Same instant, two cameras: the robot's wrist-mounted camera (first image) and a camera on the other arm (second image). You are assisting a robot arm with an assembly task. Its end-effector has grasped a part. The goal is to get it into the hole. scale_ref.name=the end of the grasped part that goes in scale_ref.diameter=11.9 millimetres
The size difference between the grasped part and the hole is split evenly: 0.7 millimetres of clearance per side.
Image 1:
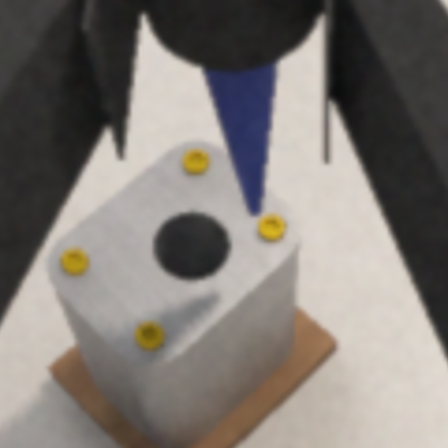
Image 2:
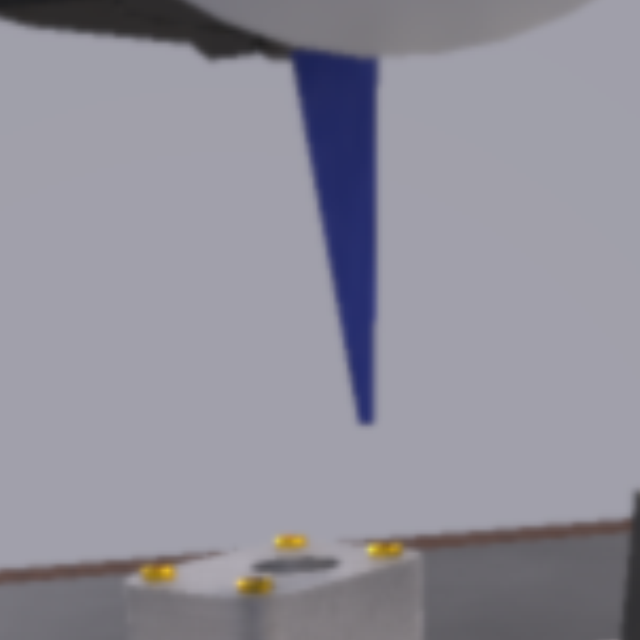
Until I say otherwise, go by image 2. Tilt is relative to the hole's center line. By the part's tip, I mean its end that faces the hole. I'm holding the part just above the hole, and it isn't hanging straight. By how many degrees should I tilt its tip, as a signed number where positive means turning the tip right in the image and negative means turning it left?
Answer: -2°
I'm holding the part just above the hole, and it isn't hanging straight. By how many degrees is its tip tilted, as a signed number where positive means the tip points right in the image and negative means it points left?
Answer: 2°
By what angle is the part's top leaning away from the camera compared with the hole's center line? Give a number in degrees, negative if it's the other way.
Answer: 0
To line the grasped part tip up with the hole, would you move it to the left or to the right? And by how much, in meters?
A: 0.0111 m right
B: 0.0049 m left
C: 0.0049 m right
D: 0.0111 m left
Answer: D
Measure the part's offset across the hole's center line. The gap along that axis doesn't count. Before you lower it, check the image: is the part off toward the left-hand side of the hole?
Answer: No
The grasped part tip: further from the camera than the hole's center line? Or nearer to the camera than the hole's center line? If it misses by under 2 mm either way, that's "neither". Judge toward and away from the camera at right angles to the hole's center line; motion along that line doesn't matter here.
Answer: Nearer
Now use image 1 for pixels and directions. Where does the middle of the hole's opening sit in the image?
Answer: (191, 246)
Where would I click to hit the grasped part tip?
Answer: (255, 210)
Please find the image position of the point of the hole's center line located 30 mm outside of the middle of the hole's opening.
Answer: (180, 158)
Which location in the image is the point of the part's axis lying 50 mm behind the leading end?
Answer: (234, 6)
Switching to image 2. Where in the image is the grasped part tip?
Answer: (366, 424)
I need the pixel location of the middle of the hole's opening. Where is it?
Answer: (295, 565)
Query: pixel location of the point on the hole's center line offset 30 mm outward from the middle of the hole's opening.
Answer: (284, 356)
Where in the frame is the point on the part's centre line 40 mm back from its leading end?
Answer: (341, 129)
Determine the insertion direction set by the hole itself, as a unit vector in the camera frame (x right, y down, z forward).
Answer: [0.06, 0.97, 0.21]
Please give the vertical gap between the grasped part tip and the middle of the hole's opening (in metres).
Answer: 0.0201 m
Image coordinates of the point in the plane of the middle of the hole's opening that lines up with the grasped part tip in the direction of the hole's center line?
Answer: (372, 564)
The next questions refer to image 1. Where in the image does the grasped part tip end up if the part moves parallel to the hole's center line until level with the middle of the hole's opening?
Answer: (256, 264)
